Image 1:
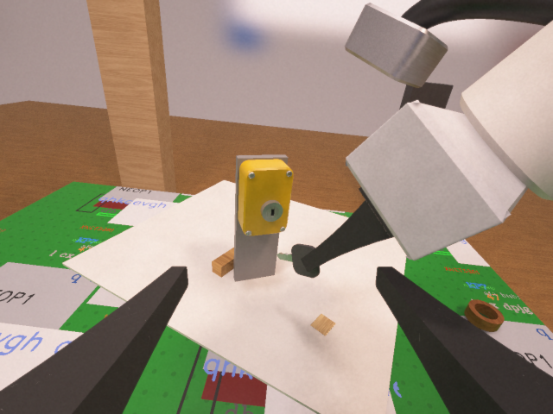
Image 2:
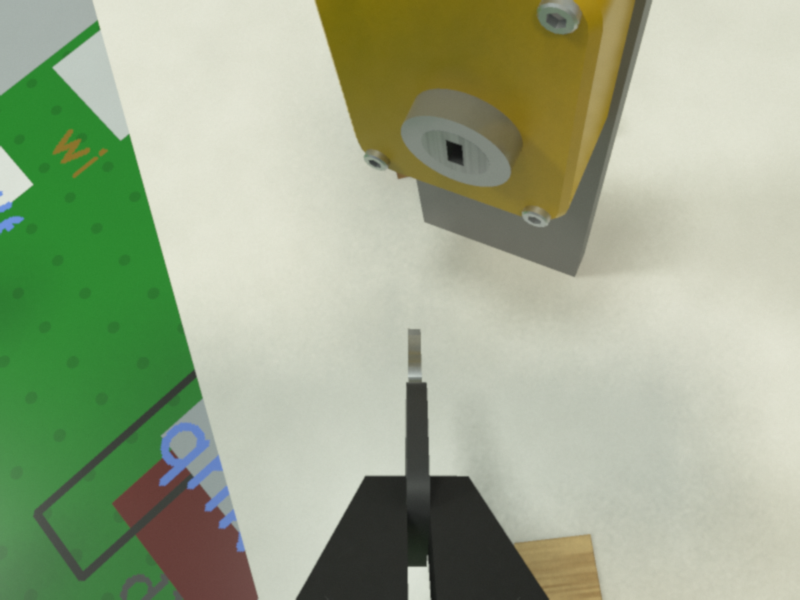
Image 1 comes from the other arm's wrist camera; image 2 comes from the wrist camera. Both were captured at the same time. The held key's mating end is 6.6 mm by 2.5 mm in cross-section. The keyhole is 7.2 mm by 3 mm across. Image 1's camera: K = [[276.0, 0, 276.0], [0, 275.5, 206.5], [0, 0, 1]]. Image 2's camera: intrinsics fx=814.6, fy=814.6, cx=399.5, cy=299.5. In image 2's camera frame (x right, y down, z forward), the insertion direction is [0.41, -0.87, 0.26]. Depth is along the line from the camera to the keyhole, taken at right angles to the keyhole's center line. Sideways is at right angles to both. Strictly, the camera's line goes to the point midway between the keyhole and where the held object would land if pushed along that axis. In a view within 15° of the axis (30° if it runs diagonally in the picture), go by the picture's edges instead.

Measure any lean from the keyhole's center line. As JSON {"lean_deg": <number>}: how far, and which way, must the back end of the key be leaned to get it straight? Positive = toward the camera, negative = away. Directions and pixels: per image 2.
{"lean_deg": -30}

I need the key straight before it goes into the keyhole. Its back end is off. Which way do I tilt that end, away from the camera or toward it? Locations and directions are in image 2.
Away from the camera.

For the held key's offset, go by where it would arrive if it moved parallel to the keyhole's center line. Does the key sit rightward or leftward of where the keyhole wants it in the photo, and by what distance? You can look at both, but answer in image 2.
Rightward, 7 mm

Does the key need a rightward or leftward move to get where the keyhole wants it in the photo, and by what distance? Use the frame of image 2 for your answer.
Leftward, 7 mm

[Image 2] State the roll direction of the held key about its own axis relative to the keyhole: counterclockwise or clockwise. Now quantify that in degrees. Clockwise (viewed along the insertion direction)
1 deg clockwise

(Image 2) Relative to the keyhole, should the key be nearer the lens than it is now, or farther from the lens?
Nearer

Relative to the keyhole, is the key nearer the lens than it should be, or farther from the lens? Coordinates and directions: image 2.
Farther
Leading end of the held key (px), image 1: (278, 254)
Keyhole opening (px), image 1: (272, 212)
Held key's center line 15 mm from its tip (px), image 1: (290, 257)
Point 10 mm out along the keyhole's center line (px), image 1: (276, 217)
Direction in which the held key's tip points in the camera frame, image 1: [-0.69, -0.02, 0.72]
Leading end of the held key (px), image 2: (414, 332)
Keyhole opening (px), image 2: (455, 153)
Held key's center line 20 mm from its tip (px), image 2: (415, 415)
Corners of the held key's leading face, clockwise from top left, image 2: (407, 328), (420, 328), (420, 335), (407, 335)
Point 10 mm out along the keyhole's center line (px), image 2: (431, 202)
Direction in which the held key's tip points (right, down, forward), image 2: [0.00, -0.74, 0.67]
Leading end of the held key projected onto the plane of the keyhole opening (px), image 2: (461, 228)
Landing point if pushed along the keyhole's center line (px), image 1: (270, 239)

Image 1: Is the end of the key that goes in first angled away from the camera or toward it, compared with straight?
away
